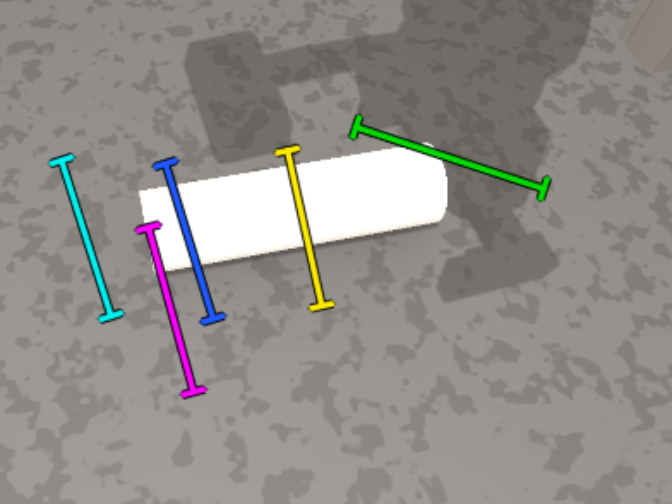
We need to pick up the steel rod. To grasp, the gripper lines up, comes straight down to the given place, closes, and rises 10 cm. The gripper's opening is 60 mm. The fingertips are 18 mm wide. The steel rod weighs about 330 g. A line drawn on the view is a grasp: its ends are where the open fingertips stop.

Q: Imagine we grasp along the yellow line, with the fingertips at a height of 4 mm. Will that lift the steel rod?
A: Yes
